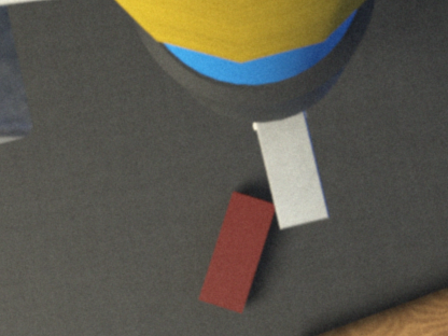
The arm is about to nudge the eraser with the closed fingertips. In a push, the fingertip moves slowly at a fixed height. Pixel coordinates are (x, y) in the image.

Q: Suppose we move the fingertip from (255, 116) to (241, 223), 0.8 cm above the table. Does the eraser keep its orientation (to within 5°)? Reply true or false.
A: true
